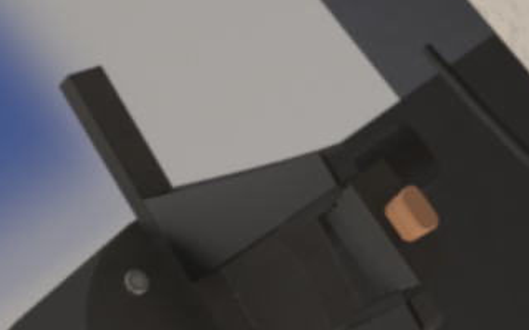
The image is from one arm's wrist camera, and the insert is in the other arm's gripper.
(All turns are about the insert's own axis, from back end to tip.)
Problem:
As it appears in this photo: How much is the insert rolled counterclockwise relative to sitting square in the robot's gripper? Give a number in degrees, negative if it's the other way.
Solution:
+5
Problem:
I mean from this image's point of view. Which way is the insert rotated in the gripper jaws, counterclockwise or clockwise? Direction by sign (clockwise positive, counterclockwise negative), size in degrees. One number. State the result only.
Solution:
-5
